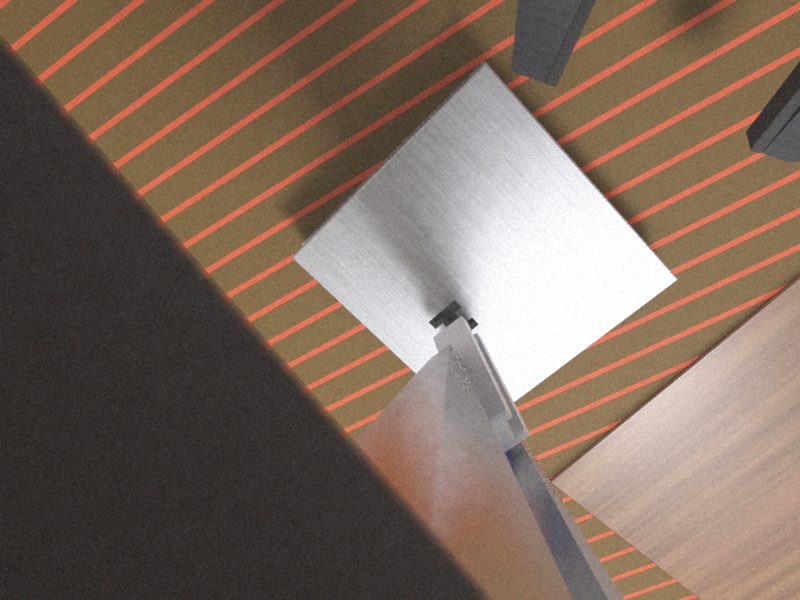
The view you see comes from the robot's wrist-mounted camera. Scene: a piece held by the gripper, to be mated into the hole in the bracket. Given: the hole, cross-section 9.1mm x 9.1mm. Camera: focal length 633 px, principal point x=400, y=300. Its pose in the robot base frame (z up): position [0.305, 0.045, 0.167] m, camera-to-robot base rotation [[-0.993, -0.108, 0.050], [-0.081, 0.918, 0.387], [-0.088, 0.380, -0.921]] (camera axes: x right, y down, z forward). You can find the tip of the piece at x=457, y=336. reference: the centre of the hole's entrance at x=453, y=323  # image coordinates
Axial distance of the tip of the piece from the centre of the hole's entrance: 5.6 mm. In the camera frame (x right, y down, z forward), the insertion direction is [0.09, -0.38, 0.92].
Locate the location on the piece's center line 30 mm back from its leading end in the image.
x=490, y=412

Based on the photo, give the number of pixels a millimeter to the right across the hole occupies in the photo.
4.0

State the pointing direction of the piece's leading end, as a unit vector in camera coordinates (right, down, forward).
[-0.15, -0.47, 0.87]

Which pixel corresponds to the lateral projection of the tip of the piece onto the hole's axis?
x=453, y=332

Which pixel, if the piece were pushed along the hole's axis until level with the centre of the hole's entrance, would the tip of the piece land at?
x=457, y=327

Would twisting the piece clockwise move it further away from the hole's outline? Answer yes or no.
Yes

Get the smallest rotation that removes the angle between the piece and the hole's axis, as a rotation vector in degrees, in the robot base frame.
[5, 14, 0]

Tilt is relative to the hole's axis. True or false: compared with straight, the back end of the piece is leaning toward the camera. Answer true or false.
false

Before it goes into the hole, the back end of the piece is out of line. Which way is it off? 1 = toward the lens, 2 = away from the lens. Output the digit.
2

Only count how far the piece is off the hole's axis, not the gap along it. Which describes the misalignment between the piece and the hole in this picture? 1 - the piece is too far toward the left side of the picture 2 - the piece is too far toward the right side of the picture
2

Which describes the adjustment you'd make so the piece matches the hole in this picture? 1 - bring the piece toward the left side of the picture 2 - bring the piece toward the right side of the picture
1

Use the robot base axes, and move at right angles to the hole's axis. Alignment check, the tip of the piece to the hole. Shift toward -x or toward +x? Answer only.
+x

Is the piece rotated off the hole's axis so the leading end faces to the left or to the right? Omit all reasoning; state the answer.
left

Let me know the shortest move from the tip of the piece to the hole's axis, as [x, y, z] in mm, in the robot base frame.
[1.0, -1.0, 0.0]

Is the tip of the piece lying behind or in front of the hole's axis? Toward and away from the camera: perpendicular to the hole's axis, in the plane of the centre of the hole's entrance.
behind

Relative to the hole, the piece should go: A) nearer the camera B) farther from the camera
A
